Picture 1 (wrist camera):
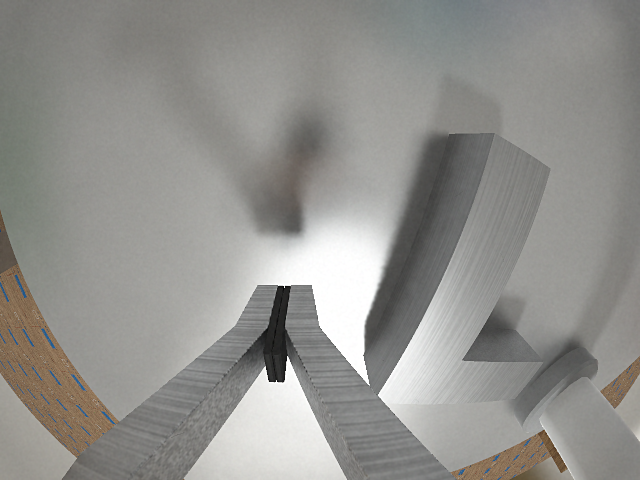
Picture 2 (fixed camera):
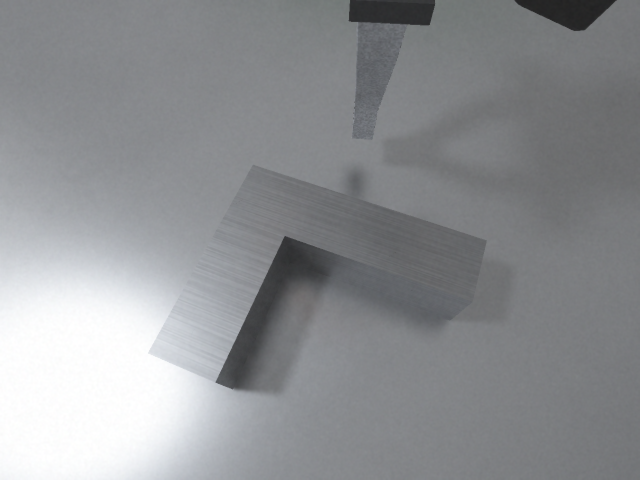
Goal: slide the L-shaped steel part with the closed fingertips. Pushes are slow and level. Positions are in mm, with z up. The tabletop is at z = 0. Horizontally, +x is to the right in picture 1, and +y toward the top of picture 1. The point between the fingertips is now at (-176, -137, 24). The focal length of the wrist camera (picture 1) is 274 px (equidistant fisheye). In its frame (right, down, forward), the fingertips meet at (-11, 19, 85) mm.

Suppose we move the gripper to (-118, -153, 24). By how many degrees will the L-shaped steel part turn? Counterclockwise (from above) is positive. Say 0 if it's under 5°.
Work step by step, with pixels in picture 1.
The push goes from (285, 298) to (444, 328).
In picture 1, it goes mostly right.
The center of mass is at (463, 318). Projected to the push's height, it's at (473, 331).
The push's line passes through the center of mass.
Pushing right, through the center of mass, slides it with almost no turn.
Answer: 0
